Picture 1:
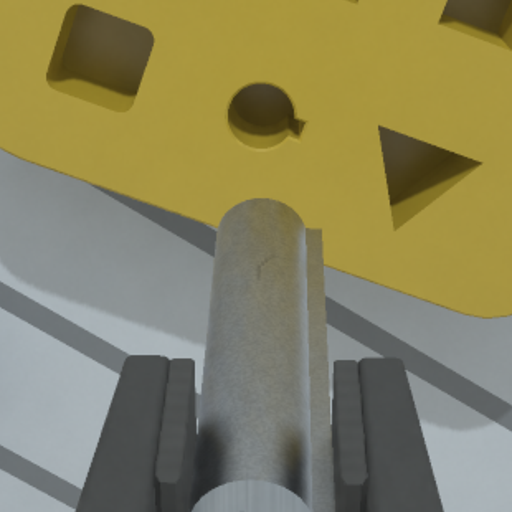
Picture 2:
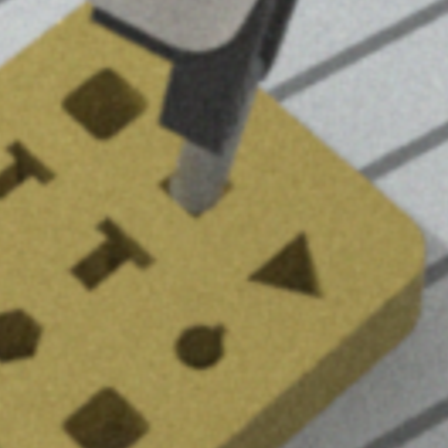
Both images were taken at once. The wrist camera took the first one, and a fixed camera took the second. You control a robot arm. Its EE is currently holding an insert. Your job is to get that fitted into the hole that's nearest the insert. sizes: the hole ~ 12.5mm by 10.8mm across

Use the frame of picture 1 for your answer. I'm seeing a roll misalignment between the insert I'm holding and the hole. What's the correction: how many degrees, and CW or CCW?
20° CW
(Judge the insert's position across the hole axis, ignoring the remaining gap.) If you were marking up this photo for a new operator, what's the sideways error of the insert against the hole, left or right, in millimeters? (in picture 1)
Right, 1.3 mm
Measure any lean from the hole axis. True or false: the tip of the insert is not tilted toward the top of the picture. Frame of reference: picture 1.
False
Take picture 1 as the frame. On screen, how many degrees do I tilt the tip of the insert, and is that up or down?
11°, down
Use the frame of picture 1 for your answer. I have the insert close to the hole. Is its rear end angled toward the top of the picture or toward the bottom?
Bottom
